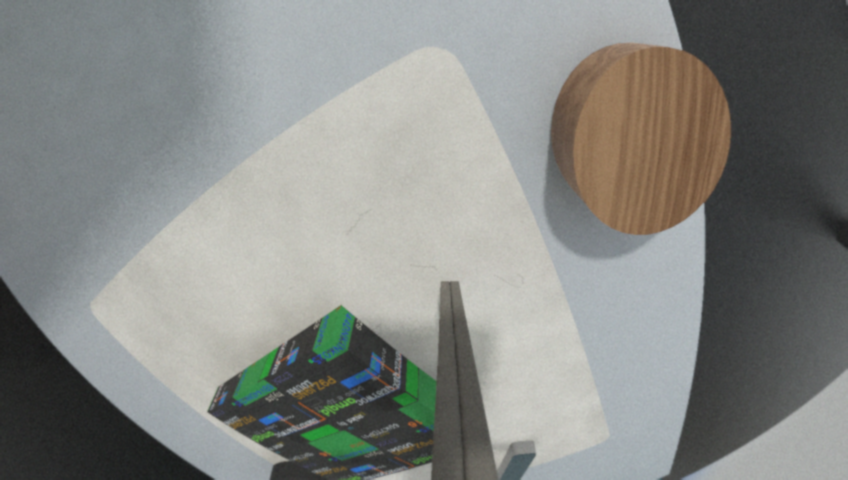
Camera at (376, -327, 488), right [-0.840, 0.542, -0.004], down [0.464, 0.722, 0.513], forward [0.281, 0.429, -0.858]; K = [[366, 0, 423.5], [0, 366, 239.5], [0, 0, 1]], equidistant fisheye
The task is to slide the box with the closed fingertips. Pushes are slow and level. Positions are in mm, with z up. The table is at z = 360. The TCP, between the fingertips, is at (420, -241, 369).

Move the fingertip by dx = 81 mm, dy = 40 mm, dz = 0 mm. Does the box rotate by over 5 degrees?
No.

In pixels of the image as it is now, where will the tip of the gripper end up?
(360, 396)
